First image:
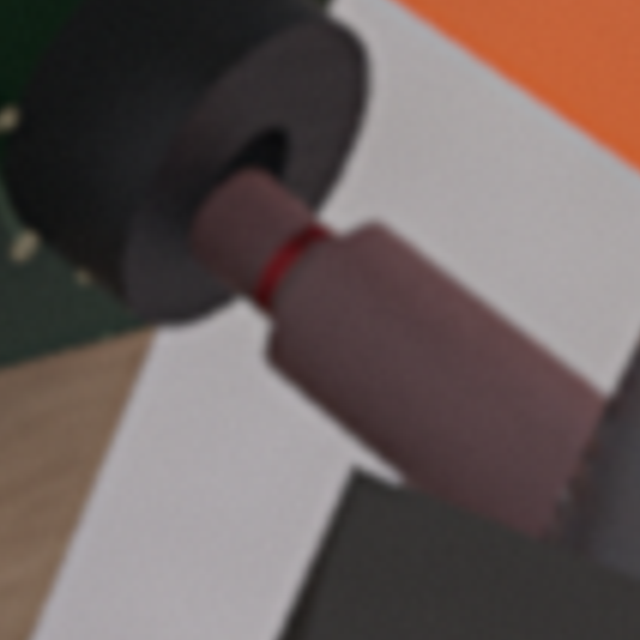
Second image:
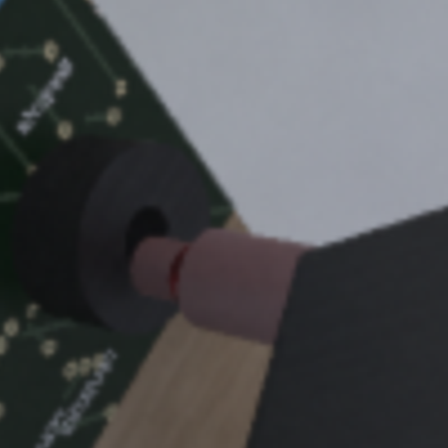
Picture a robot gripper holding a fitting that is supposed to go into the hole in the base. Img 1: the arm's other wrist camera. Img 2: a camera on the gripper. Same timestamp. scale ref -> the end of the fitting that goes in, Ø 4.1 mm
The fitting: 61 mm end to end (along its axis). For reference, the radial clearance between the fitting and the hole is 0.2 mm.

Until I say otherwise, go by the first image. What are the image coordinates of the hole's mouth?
(251, 178)
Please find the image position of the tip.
(226, 215)
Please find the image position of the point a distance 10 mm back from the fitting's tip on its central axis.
(423, 373)
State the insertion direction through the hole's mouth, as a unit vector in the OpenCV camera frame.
[-0.73, -0.58, 0.36]
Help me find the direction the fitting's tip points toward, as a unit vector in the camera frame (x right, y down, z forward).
[-0.72, -0.61, 0.33]
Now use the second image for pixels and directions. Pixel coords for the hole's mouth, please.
(147, 238)
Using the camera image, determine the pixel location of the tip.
(149, 265)
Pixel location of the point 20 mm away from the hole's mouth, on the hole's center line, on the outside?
(394, 281)
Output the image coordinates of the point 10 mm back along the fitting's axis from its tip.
(267, 290)
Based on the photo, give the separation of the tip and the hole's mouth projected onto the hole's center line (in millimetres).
0.4 mm
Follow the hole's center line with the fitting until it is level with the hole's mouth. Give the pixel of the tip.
(145, 264)
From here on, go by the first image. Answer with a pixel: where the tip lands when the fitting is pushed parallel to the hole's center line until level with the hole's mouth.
(217, 209)
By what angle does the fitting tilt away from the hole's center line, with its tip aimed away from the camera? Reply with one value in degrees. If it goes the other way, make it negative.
-1
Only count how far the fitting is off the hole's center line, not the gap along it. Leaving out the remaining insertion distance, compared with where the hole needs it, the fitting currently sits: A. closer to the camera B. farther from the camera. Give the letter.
A
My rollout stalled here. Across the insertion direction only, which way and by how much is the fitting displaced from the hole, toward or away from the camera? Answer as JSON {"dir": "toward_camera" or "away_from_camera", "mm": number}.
{"dir": "toward_camera", "mm": 0.8}
